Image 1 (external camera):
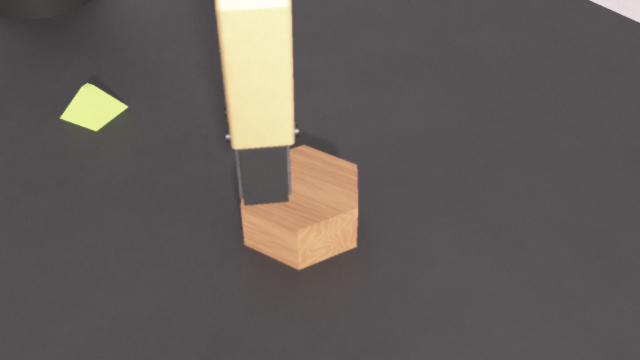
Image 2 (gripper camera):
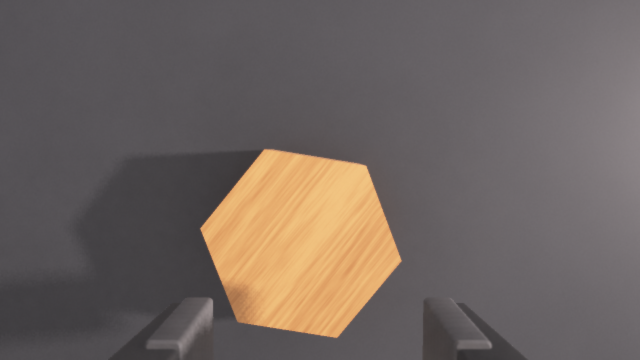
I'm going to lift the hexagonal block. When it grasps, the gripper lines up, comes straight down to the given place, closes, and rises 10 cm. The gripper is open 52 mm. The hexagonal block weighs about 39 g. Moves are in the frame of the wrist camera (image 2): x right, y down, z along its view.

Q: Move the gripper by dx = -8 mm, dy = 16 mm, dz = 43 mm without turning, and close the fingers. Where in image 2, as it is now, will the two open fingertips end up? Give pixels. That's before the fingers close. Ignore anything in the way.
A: (219, 343) and (372, 343)

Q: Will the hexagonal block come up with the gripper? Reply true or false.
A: false

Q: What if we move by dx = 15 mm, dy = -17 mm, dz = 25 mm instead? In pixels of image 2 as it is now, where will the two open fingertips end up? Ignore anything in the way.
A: (281, 253) and (453, 253)

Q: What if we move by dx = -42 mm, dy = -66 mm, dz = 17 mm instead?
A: (81, 87) and (263, 88)
